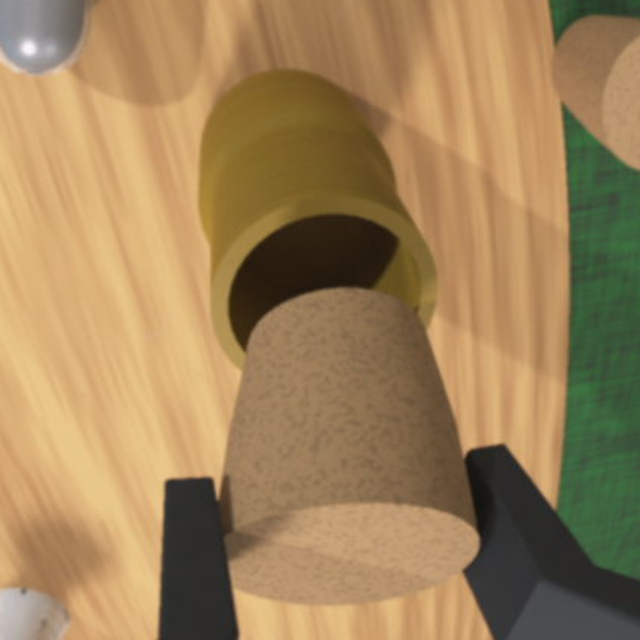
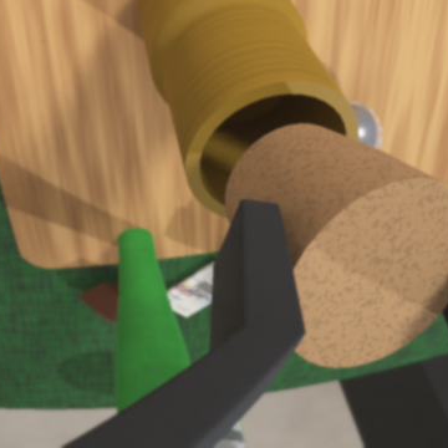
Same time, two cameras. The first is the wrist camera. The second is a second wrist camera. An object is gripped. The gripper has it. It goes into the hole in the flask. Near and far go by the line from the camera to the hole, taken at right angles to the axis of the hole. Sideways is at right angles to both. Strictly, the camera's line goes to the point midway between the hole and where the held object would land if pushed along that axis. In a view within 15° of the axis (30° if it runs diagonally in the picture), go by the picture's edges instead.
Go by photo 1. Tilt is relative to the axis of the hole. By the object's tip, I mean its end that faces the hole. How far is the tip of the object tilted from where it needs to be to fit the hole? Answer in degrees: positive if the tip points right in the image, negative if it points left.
+8°
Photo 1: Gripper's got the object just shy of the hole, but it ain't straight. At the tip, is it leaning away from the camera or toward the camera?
Toward
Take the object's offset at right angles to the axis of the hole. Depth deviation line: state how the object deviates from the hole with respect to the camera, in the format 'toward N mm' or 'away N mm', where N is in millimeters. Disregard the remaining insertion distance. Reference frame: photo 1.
away 1.2 mm
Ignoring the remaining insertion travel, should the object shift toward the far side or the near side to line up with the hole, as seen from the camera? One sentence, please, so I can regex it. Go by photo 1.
It should shift toward the near side.
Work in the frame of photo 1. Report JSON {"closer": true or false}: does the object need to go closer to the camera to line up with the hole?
{"closer": true}
